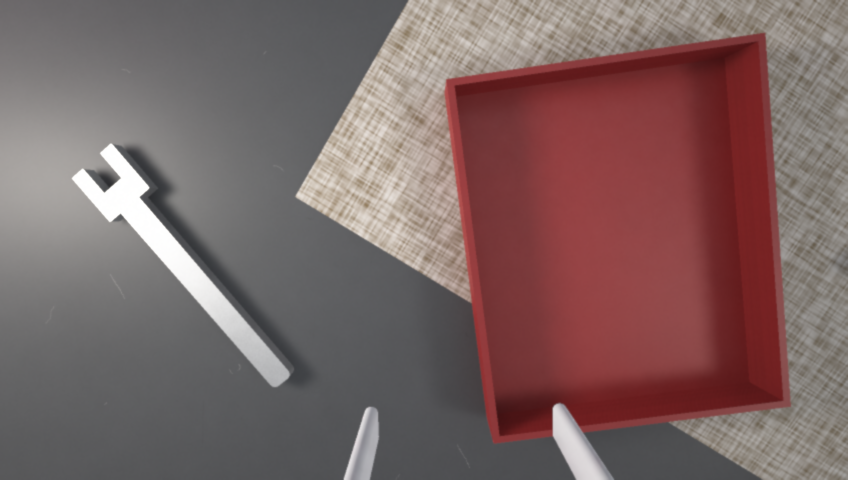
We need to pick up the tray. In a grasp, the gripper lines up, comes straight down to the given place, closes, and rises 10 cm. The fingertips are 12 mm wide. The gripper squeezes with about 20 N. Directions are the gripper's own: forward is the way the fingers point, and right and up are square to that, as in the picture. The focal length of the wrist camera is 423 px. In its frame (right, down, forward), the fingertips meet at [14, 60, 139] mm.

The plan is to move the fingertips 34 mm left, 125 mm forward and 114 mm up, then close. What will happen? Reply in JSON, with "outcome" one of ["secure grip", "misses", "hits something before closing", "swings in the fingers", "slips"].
{"outcome": "misses"}

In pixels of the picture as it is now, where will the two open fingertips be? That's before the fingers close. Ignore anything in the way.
[340, 135] and [434, 133]

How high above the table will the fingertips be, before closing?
9 mm
